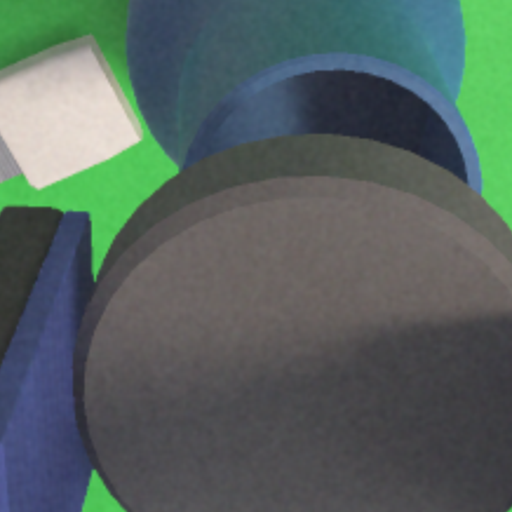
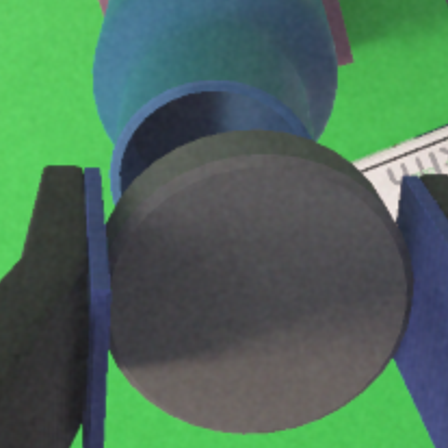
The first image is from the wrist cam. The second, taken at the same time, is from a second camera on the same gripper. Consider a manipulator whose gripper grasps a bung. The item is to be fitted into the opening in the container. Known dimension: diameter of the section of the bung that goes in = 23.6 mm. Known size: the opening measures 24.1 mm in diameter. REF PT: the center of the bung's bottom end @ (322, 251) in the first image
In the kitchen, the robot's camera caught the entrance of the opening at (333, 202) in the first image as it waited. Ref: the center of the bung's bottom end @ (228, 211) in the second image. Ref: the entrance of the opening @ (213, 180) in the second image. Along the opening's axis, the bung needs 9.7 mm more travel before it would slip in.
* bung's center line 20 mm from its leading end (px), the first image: (317, 376)
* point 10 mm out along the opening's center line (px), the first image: (344, 252)
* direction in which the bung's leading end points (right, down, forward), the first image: [-0.02, -0.51, 0.86]
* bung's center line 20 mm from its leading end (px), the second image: (250, 286)
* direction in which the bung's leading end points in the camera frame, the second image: [0.05, -0.37, 0.93]
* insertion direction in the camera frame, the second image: [0.16, -0.38, 0.91]
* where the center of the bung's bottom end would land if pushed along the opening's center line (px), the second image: (227, 180)
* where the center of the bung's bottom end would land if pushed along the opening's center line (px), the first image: (312, 202)
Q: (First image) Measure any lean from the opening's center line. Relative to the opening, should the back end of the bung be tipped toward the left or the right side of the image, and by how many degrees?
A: Toward the right side, 6 degrees
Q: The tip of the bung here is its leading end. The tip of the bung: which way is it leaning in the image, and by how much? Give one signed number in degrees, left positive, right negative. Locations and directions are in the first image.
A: -6°
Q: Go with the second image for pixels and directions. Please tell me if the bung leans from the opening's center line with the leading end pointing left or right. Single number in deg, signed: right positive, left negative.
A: -6
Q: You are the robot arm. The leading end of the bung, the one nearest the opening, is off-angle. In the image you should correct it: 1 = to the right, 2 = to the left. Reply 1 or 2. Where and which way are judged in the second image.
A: 1
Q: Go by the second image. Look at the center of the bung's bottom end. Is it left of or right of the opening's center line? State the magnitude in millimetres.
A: right, 1.8 mm
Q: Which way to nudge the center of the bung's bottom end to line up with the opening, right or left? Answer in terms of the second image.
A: left
